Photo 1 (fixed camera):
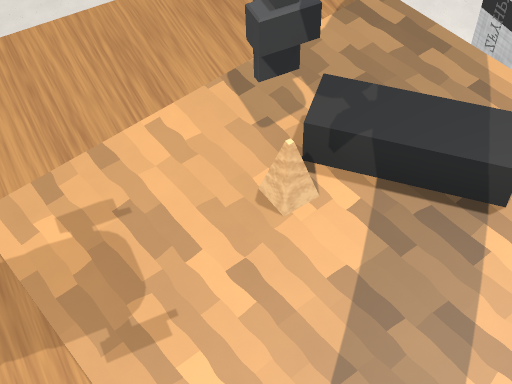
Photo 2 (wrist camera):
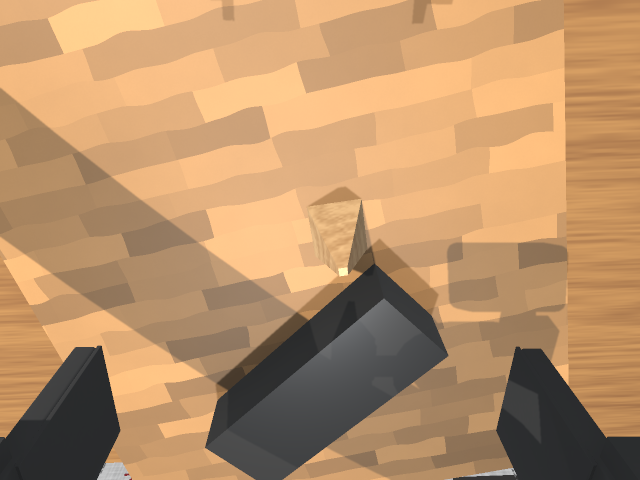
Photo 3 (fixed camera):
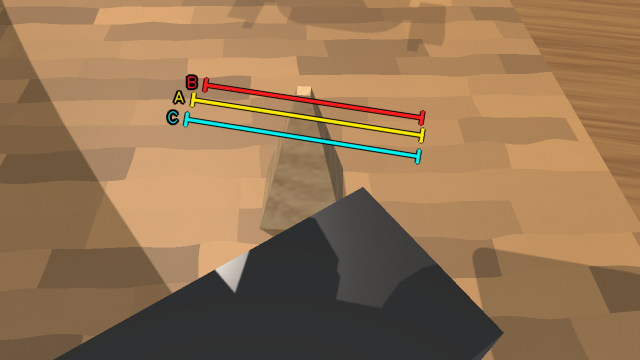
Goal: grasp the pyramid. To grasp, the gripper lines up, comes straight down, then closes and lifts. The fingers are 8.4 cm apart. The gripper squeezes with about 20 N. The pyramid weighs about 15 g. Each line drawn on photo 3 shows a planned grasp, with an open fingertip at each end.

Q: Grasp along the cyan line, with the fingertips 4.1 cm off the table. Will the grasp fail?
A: No
